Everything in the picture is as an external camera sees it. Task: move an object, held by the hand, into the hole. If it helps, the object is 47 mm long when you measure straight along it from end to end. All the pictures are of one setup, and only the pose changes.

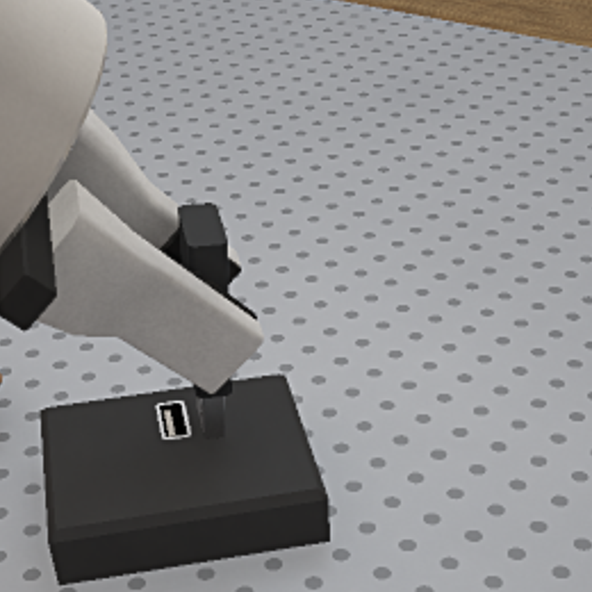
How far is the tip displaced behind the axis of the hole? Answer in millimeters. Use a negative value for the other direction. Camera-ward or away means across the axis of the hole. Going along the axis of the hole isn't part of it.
-3.6

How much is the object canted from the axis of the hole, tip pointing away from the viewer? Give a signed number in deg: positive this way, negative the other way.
+2

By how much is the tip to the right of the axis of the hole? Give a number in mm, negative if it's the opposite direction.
+8.1

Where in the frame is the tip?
[211, 421]

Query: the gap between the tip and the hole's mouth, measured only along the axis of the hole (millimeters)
1.0 mm

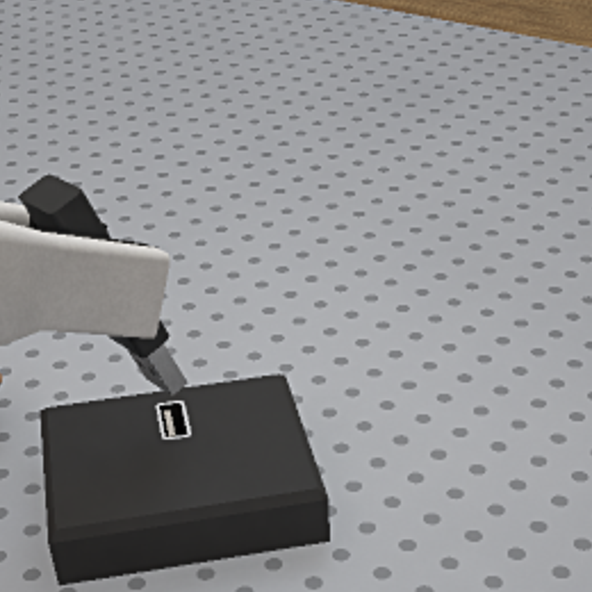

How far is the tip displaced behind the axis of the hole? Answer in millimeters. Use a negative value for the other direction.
-3.3

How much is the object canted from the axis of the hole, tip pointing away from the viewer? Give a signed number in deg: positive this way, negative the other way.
+1

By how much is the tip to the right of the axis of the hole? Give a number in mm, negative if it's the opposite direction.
-0.3

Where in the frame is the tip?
[166, 381]

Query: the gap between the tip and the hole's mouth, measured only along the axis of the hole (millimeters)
12.4 mm

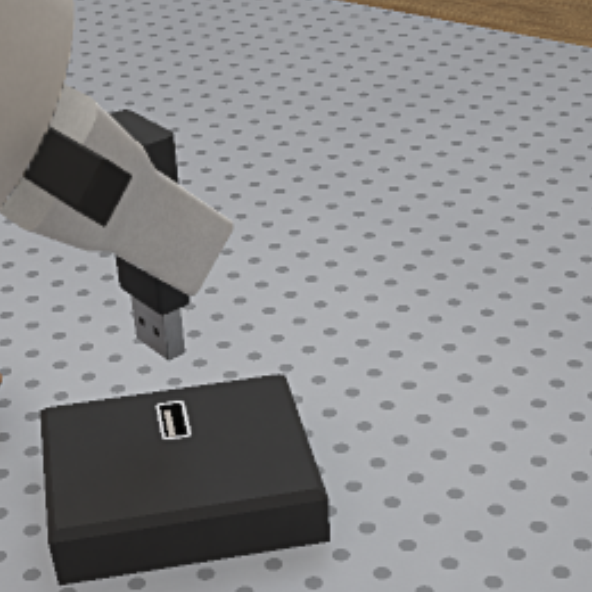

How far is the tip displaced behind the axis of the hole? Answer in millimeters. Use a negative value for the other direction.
+2.2

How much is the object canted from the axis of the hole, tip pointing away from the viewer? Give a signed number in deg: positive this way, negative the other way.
0

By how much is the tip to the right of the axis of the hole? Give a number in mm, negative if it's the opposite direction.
-0.6

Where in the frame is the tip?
[160, 346]

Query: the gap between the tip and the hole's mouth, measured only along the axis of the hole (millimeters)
17.7 mm

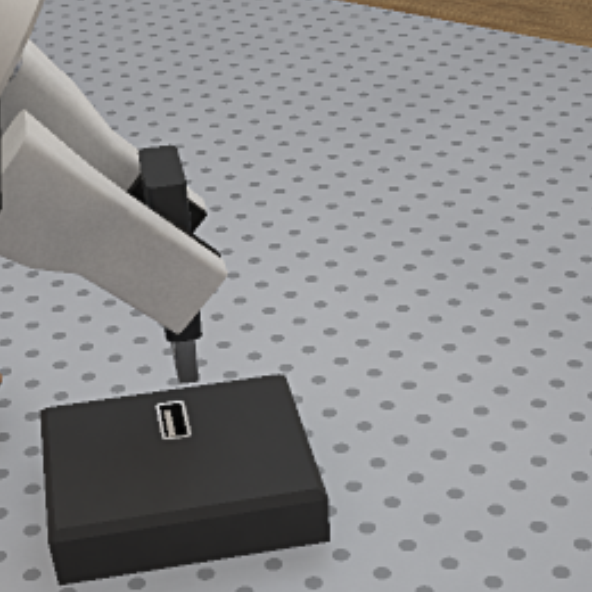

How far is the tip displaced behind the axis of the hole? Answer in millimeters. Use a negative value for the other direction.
+6.4

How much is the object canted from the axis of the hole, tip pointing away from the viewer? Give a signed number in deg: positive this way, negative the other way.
+3

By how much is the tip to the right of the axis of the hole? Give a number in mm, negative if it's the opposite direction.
+4.1

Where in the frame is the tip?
[185, 367]

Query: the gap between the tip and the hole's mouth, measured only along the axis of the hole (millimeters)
9.0 mm

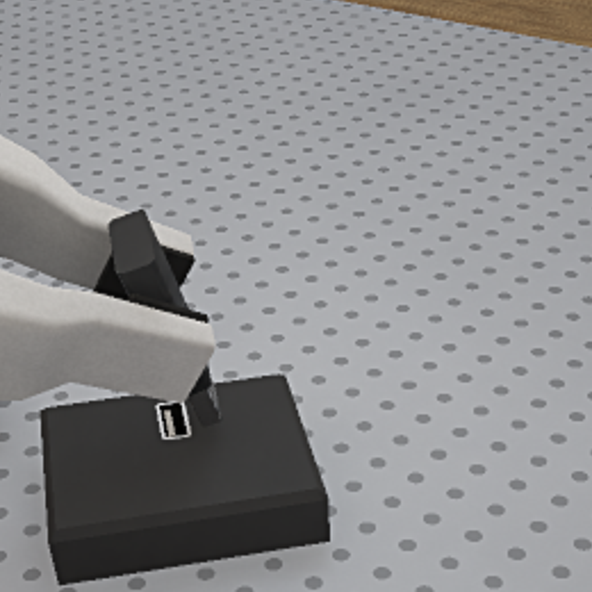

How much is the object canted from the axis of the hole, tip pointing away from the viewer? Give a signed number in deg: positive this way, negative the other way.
+11

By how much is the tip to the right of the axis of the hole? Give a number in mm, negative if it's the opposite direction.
+8.0

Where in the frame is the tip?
[208, 405]

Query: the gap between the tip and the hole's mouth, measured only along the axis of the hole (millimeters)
3.5 mm

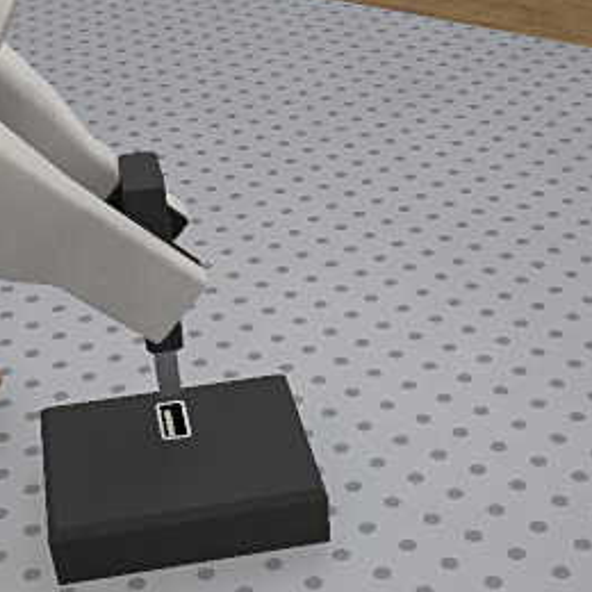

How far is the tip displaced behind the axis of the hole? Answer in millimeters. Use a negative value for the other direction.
0.0

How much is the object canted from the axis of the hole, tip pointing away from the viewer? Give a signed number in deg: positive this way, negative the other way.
0

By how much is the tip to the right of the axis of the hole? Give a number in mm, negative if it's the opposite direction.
0.0

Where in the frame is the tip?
[168, 381]

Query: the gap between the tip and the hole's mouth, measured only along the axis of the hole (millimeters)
10.3 mm

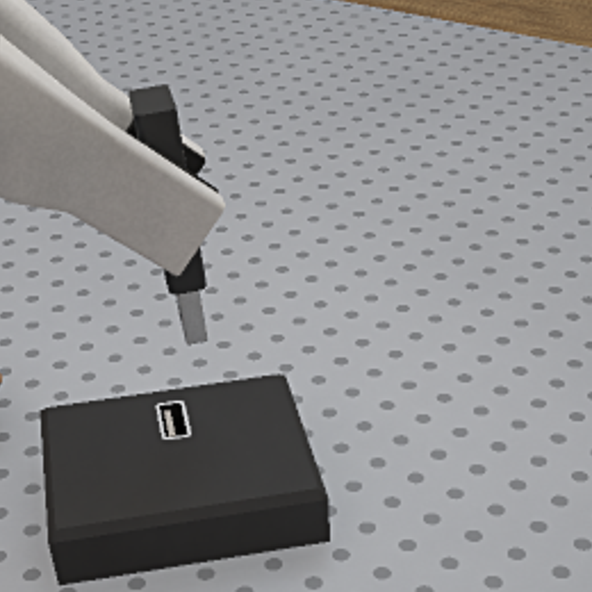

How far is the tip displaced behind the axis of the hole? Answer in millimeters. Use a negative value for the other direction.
+0.2

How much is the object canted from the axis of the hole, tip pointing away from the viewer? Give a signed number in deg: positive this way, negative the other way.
-5

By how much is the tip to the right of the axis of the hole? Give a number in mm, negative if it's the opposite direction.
+6.7

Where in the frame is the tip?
[194, 330]

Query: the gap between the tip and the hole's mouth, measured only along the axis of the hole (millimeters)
21.7 mm

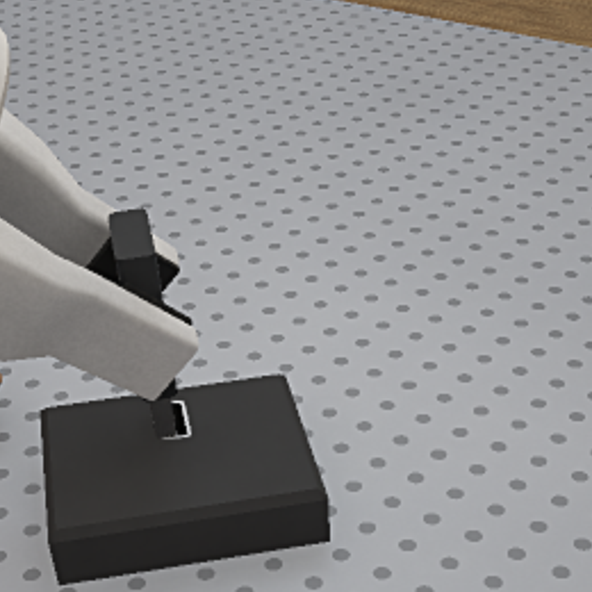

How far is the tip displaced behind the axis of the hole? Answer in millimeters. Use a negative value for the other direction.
-0.3

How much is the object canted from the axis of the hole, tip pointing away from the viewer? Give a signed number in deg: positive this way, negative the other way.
+6

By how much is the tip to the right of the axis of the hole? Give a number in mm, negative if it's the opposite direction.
-2.2

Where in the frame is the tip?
[163, 419]

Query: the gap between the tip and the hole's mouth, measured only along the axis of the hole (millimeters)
0.8 mm
